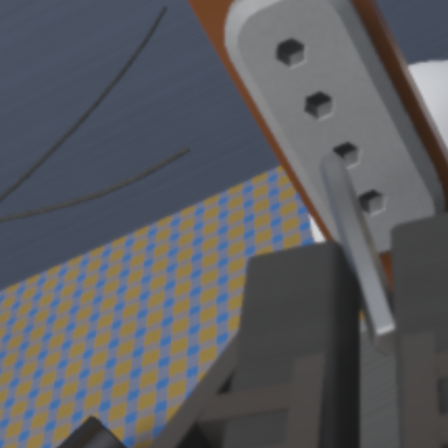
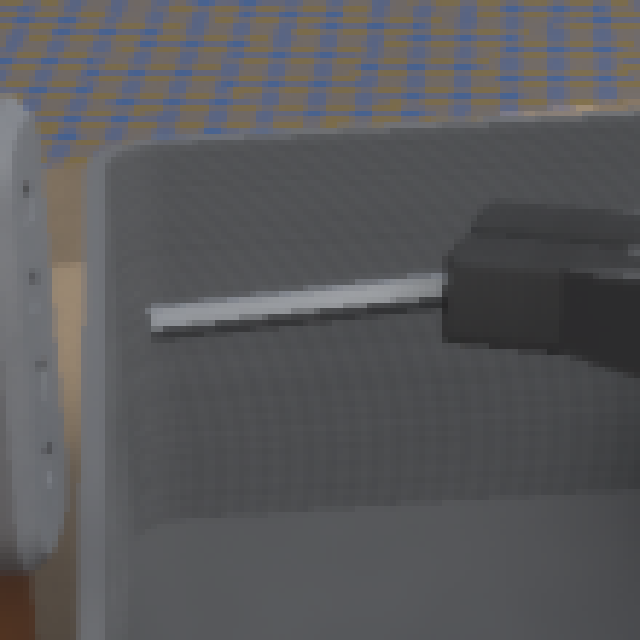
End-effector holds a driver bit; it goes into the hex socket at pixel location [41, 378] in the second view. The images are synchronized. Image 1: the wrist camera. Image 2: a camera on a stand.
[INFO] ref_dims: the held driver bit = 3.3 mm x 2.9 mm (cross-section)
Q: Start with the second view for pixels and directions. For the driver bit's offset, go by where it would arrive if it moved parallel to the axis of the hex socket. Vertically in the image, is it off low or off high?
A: High

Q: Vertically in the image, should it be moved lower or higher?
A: Lower

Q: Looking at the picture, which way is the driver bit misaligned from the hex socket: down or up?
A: Up

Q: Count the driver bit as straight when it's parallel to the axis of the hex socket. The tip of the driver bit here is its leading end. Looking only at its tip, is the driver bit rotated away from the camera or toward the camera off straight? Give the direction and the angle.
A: Toward the camera, 5°

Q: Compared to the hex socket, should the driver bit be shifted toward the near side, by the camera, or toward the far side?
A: Toward the far side, 2.3 mm.

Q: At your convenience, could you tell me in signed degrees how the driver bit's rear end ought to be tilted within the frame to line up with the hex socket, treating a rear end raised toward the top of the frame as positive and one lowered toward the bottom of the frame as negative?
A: -7°

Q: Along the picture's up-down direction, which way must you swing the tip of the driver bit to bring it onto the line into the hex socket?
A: Upward
